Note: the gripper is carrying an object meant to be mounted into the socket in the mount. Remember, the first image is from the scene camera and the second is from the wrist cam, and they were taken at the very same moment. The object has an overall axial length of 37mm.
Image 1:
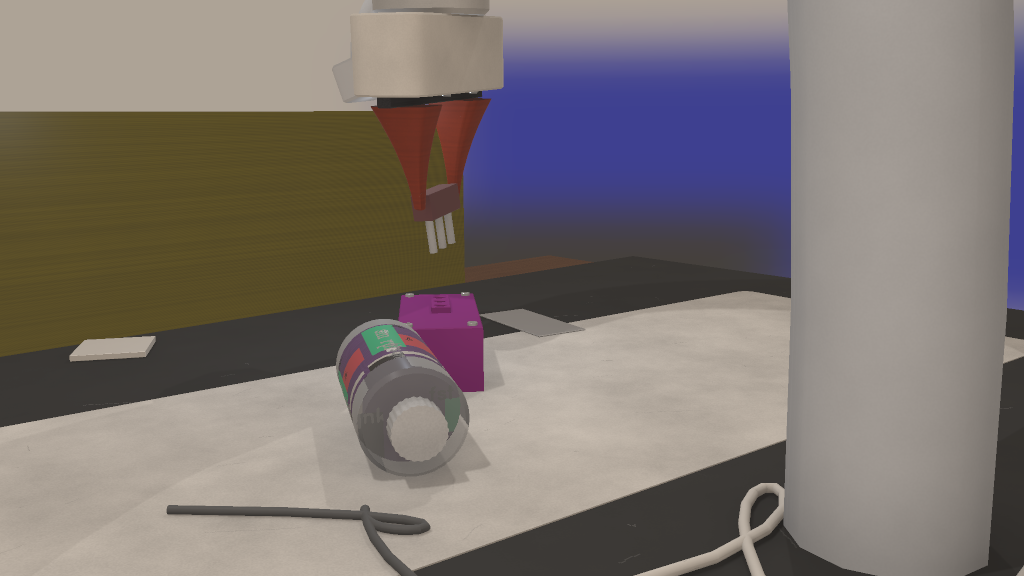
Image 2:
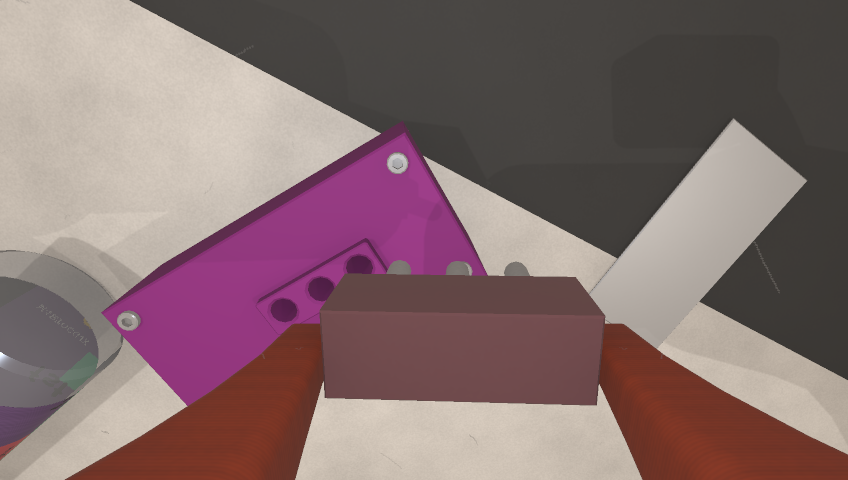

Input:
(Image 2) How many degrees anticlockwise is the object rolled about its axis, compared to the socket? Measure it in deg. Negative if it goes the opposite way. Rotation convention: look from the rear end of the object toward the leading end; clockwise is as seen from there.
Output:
-29.6

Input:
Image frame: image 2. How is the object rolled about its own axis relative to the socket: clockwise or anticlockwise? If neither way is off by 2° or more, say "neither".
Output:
Clockwise

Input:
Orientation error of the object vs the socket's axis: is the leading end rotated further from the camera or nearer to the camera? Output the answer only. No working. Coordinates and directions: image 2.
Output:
Further

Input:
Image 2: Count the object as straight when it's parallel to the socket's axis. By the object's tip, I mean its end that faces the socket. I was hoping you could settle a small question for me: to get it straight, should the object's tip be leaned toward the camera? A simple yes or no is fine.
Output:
Yes

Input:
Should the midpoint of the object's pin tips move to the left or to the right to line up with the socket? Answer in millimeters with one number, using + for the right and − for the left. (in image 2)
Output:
-31.4

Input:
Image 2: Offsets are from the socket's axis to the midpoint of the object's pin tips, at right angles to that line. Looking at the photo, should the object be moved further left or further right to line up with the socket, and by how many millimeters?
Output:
Further left, 31.4 mm

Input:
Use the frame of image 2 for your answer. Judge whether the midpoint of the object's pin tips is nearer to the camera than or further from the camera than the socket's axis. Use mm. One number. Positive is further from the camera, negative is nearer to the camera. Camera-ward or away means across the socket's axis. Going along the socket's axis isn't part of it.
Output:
-18.6

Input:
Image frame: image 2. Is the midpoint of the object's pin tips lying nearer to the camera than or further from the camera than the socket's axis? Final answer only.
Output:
Nearer

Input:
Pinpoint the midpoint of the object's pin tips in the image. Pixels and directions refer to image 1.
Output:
(442, 247)

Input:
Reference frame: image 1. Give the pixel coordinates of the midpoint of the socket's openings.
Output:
(440, 300)

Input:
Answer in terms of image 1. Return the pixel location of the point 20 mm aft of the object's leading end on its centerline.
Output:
(438, 216)

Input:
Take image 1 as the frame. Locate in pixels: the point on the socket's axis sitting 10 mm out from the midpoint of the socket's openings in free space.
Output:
(440, 284)

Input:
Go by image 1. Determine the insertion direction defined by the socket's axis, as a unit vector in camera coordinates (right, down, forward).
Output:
[0.01, 0.98, 0.18]

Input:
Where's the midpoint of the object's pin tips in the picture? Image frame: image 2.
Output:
(457, 271)

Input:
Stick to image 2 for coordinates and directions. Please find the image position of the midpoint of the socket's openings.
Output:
(320, 290)

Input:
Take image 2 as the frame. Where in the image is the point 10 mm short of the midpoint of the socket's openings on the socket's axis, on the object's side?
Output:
(315, 307)

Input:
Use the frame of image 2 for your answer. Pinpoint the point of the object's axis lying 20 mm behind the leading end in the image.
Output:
(458, 309)

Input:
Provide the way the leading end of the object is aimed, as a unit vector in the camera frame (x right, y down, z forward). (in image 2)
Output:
[0.05, -0.24, 0.97]

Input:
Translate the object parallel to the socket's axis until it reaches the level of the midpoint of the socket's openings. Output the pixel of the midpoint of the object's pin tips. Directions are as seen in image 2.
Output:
(444, 232)

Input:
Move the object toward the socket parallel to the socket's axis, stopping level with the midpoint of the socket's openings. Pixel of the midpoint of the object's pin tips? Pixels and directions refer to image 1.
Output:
(443, 289)
